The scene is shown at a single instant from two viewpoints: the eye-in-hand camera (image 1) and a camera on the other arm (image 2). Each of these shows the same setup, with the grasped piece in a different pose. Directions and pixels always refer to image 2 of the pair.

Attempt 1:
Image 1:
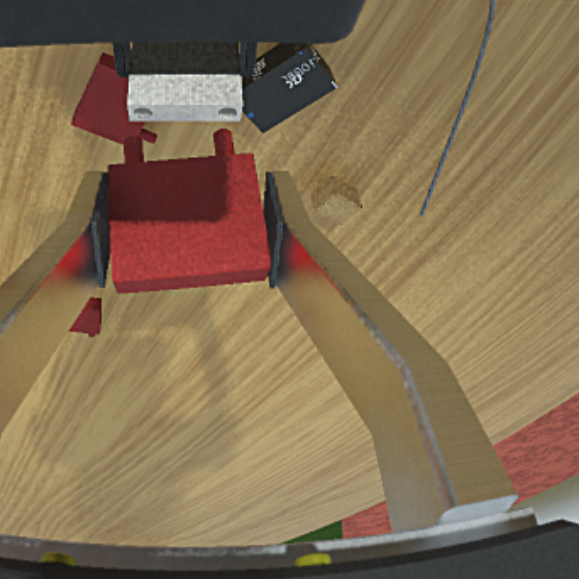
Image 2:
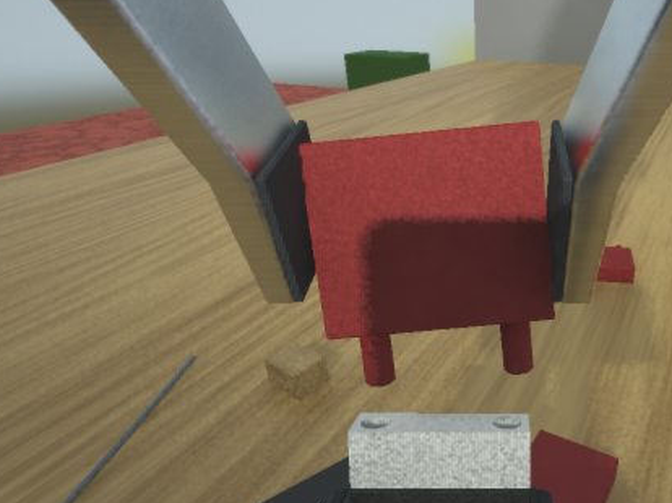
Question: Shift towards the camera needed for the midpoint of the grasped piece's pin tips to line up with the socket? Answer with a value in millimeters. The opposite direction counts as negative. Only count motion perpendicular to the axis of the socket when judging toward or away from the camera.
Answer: -3.8
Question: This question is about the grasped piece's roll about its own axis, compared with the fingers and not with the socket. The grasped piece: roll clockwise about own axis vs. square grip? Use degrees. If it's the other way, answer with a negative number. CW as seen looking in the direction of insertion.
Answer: 0
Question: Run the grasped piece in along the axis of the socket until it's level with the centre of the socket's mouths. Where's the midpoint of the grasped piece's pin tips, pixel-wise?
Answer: (450, 430)
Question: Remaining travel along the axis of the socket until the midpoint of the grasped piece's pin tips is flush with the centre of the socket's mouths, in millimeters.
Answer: 10.8 mm

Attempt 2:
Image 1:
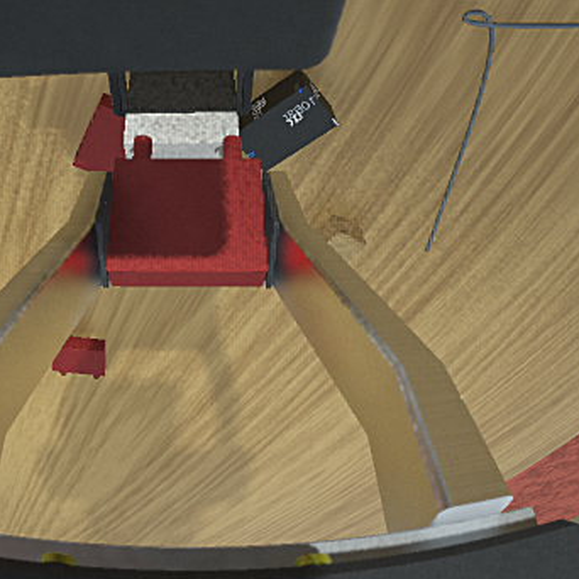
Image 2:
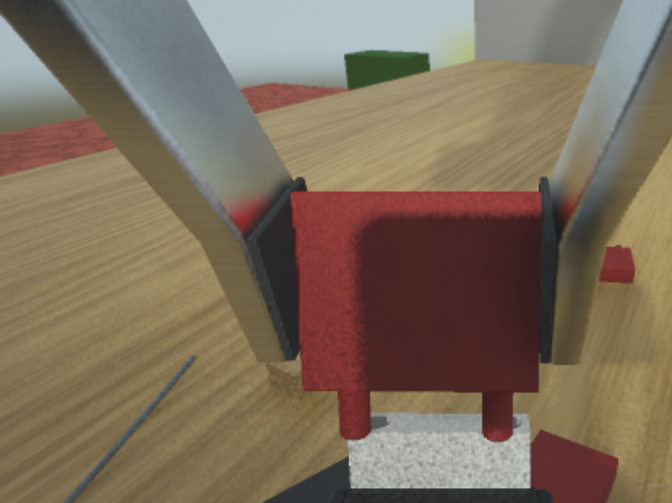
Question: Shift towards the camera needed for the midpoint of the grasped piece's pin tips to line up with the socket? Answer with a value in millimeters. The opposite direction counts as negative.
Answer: -7.4
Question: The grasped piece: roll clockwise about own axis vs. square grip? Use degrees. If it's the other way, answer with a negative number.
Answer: 0
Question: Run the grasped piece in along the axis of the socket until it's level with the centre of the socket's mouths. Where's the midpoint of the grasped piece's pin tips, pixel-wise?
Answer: (426, 440)
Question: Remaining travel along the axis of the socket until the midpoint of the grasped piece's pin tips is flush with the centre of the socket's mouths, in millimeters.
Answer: 1.0 mm

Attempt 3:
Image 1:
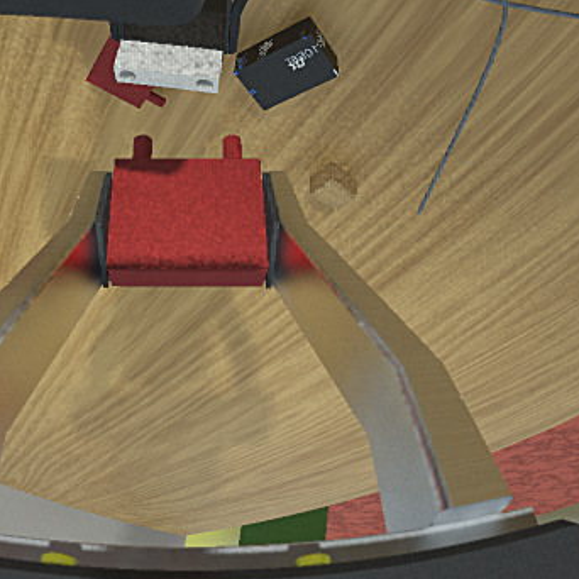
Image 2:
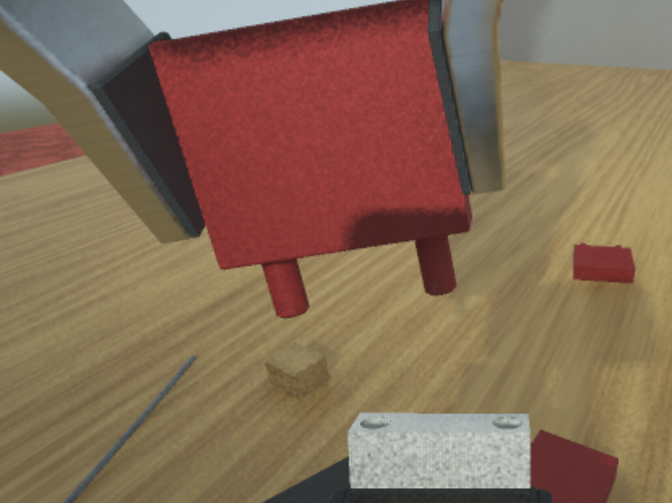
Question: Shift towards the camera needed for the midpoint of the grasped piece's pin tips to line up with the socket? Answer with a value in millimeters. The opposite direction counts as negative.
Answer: -7.0
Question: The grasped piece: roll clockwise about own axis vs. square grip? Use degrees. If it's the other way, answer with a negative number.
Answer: 0
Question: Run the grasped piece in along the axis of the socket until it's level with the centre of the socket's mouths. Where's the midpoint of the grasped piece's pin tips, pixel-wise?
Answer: (372, 444)
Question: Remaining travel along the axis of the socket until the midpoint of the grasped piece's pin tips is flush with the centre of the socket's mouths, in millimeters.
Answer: 26.2 mm
